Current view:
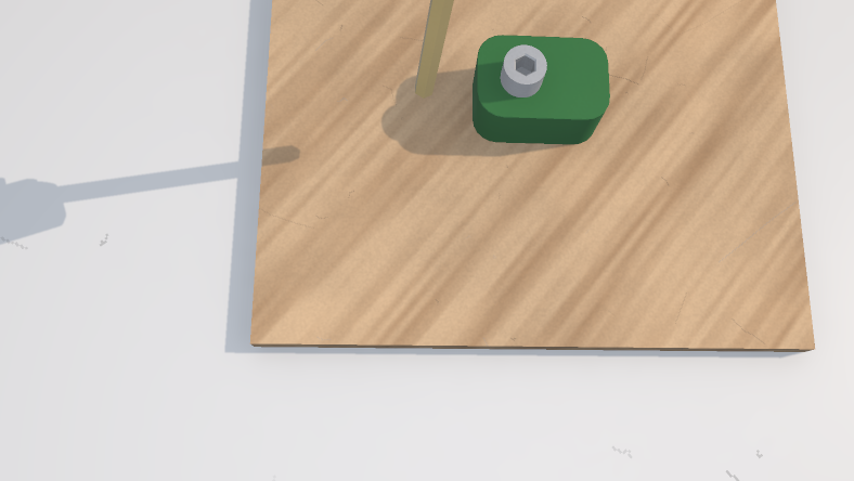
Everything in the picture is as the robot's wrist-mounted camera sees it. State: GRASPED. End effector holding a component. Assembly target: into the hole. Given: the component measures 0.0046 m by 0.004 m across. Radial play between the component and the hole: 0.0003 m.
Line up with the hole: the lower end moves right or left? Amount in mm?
Right, 22 mm
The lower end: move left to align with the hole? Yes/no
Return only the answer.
No
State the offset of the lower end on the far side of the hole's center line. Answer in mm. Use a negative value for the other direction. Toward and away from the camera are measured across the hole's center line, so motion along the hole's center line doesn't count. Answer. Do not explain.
-13
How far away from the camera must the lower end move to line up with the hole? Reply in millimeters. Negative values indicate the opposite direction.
13
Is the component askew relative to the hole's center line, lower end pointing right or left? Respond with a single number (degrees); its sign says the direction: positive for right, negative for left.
-4
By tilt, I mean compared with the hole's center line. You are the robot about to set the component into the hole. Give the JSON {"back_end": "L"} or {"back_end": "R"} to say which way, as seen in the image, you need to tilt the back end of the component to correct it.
{"back_end": "L"}
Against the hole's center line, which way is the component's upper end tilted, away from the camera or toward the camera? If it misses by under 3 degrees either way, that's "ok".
ok
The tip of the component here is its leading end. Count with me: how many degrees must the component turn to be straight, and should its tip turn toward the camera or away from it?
2 degrees, away from the camera.
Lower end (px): (423, 90)
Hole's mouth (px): (525, 64)
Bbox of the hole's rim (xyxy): [515, 55, 535, 74]
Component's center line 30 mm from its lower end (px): (440, 8)
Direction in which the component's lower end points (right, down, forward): [-0.15, 0.25, 0.96]
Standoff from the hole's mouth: 2 mm
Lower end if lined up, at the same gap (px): (526, 59)
